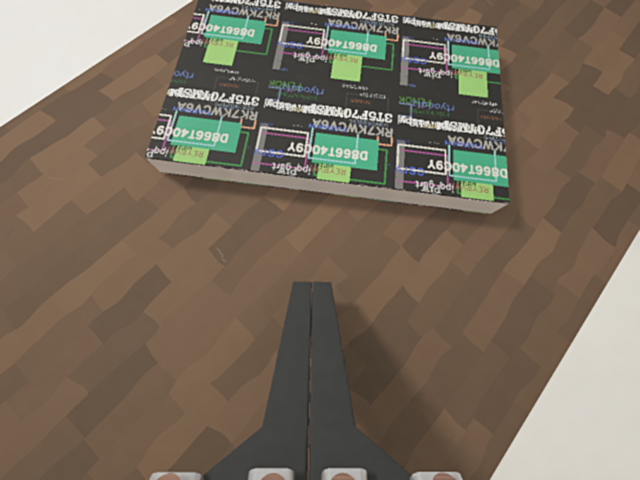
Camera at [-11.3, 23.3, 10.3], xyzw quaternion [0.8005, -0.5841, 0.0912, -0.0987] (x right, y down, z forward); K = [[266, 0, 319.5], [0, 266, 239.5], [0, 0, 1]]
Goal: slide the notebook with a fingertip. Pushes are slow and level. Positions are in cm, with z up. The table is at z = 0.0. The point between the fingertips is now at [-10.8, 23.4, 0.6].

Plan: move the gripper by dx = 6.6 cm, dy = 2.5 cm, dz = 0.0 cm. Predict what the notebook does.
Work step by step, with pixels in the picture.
The push goes from [311, 298] to [304, 129].
In the picture, it goes mostly up.
The center of mass is at [337, 96].
The push's line passes left of the center of mass.
Pushing up, left of the center of mass, turns it clockwise.
Answer: It slides, and turns clockwise by about 10° (seen from above).

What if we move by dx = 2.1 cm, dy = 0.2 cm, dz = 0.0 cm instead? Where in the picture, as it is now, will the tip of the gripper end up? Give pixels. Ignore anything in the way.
[324, 242]

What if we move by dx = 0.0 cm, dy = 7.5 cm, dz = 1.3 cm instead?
[92, 225]
